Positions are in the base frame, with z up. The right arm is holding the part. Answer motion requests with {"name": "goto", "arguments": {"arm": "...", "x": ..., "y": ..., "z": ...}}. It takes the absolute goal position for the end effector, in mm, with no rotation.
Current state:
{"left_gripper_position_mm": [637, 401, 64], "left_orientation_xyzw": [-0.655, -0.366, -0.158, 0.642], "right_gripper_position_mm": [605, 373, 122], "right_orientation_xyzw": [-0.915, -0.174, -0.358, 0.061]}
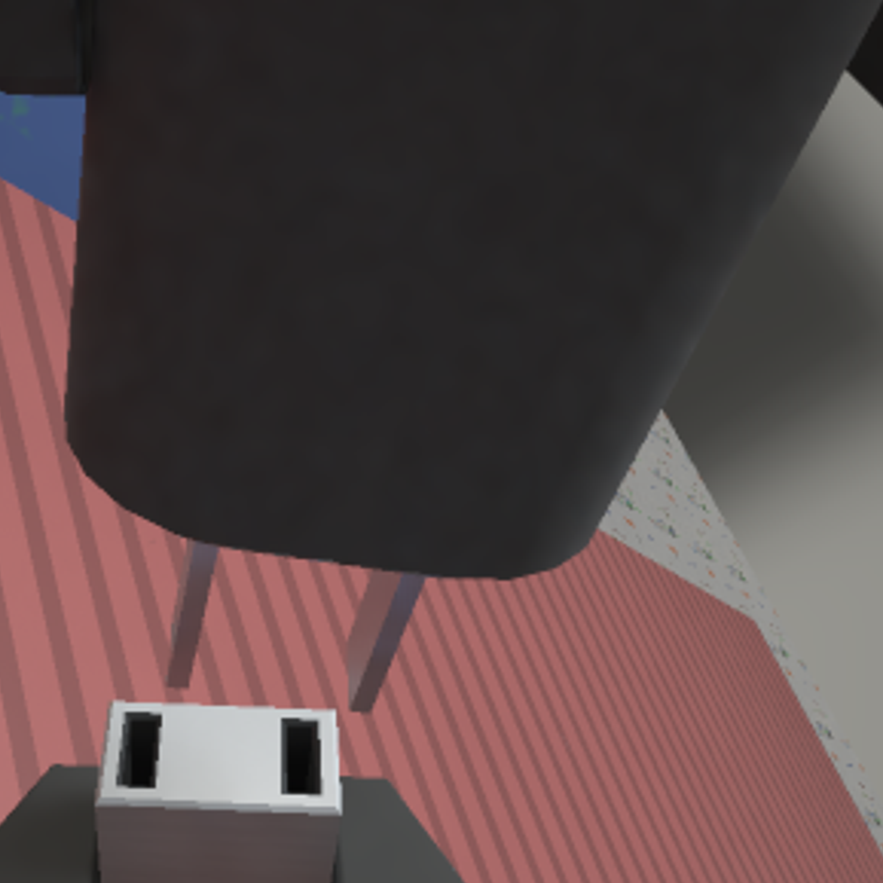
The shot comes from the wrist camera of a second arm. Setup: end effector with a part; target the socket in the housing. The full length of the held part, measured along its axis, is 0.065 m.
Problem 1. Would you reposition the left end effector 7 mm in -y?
{"name": "goto", "arguments": {"arm": "left", "x": 637, "y": 394, "z": 64}}
